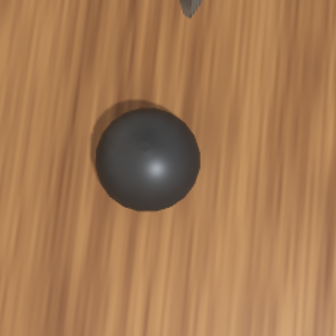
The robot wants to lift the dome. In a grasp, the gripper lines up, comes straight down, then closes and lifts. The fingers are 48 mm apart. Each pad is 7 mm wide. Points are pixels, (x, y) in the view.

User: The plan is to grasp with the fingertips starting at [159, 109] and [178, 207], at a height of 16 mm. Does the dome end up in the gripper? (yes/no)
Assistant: no
